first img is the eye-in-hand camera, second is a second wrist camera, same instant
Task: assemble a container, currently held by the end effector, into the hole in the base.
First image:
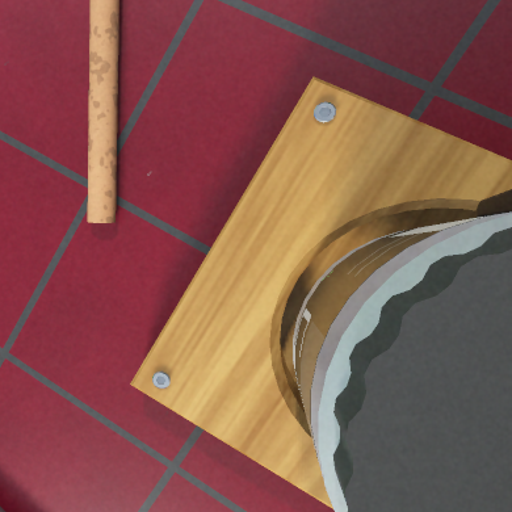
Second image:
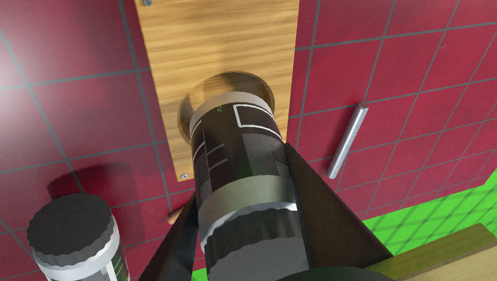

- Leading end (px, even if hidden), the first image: [434, 355]
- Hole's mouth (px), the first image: [436, 350]
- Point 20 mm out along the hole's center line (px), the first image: [460, 379]
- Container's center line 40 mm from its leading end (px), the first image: [498, 393]
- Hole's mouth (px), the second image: [228, 116]
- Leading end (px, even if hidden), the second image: [231, 124]
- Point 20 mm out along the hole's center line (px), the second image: [237, 136]
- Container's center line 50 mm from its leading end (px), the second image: [247, 191]
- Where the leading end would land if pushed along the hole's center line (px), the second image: [228, 118]
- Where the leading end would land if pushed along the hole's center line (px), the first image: [428, 347]
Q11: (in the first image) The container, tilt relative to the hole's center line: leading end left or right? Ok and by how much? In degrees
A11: 0 deg
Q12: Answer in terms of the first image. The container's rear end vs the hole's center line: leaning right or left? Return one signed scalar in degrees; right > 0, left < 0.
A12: 0
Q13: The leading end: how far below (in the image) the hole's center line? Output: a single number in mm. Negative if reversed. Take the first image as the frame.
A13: -0.4
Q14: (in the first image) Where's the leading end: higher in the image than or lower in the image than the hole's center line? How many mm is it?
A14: Higher, 0.4 mm
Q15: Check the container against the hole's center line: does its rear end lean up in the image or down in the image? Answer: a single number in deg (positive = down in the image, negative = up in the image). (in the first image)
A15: -7
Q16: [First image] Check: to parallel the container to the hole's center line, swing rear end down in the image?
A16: Yes
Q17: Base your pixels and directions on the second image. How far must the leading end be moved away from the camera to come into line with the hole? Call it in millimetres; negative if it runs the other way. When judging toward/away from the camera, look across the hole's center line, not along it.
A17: -1.5
